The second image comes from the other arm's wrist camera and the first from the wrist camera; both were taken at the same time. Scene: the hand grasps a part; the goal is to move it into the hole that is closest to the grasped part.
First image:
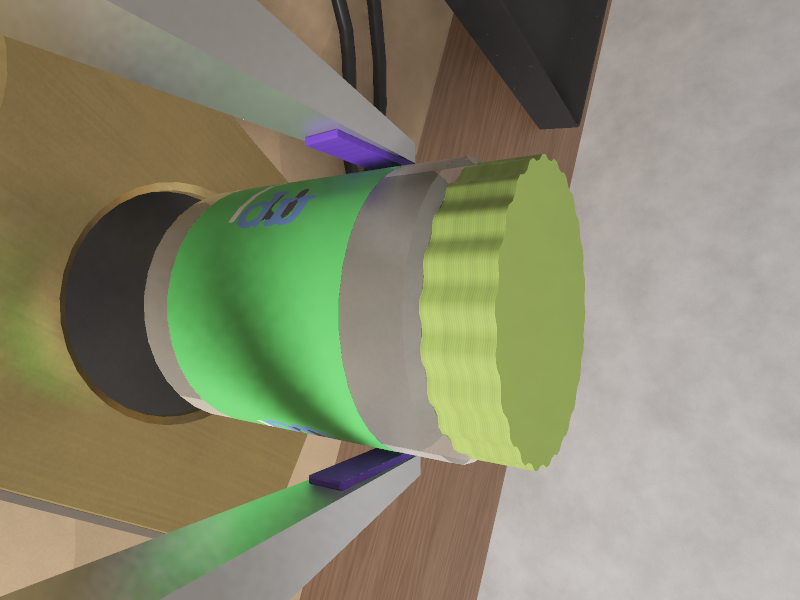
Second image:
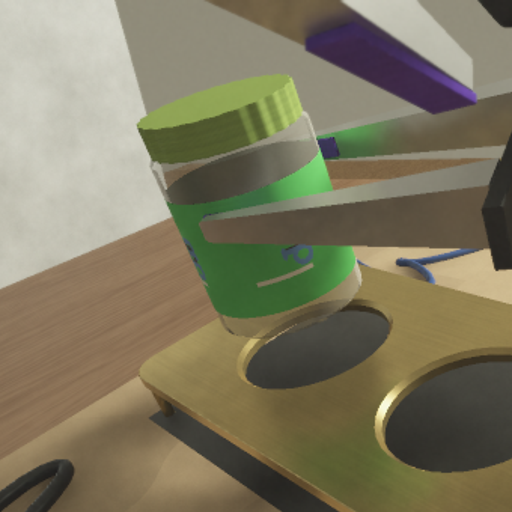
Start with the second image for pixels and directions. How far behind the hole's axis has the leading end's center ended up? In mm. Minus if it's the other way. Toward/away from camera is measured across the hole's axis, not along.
1.3
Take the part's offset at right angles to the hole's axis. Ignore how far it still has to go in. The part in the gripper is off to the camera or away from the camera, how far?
Away from the camera, 1.3 mm.
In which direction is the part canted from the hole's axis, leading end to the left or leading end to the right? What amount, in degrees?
0.0 deg
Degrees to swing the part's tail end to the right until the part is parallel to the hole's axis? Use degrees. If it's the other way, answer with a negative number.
0.0
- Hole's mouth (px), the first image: (191, 303)
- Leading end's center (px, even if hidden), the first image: (244, 304)
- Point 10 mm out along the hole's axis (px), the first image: (213, 304)
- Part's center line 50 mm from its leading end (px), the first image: (400, 308)
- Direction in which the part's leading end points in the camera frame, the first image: [-0.85, -0.01, 0.53]
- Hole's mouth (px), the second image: (314, 340)
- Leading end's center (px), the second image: (293, 301)
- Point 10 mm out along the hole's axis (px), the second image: (307, 320)
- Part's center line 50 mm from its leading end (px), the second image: (248, 187)
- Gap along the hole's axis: 19.6 mm
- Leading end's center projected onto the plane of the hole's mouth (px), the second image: (308, 341)
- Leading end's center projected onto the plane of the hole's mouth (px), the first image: (199, 303)
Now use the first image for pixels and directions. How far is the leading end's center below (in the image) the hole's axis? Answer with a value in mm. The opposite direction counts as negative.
-0.2
